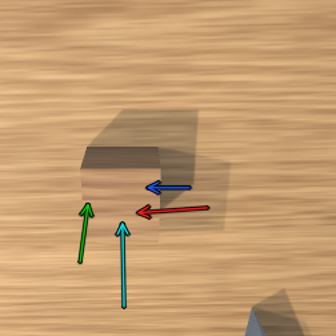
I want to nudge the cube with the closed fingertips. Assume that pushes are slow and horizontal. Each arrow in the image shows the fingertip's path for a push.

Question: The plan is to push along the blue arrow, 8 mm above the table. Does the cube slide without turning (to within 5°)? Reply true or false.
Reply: true
